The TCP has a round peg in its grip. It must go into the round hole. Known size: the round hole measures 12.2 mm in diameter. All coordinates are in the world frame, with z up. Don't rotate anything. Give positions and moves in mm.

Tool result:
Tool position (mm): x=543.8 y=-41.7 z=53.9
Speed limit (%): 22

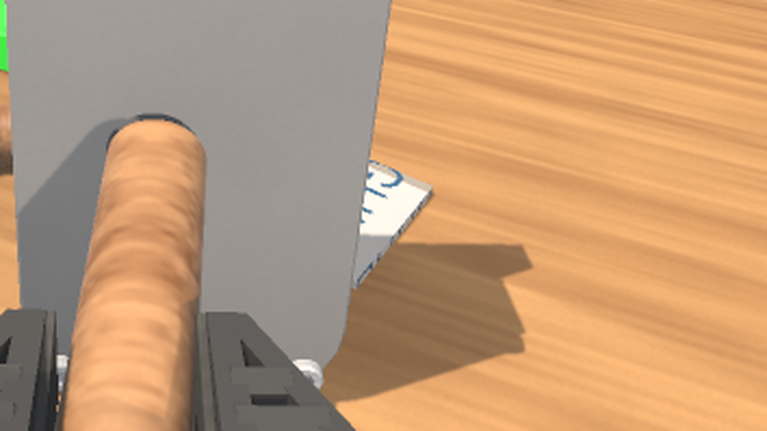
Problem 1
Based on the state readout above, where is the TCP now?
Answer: x=543.8 y=-41.7 z=53.9
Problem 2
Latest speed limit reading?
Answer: 22%
